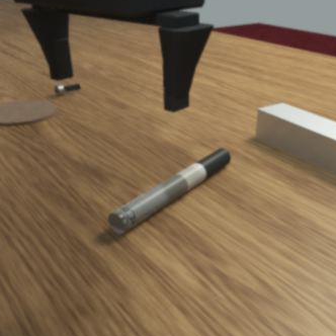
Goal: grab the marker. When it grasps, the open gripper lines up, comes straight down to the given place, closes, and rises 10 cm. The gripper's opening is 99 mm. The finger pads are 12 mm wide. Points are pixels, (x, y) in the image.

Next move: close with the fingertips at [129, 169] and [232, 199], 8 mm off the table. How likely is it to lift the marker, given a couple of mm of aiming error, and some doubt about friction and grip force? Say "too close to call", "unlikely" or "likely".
too close to call
